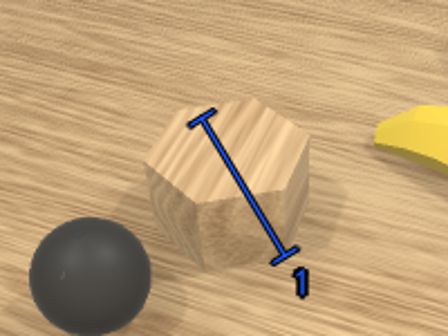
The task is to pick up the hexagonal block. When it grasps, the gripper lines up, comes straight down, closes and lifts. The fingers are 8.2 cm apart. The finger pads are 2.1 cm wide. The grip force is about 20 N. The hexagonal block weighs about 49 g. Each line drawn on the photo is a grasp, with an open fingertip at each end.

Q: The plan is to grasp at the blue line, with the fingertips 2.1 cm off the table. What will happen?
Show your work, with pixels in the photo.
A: Open fingertips: [201, 118] and [284, 255]
Way in: clear.
The fingers overlap it by 1.3 cm from their tips.
Width at the pads: 5.6 cm
Once gripped, the pads press on it about 5° from head-on.
Weight: about 49 g
Center of mass: [230, 183], 0.2 cm horizontally from the middle of where it's gripped
The pads can hold that.
Answer: It's held firmly, and lifts cleanly.
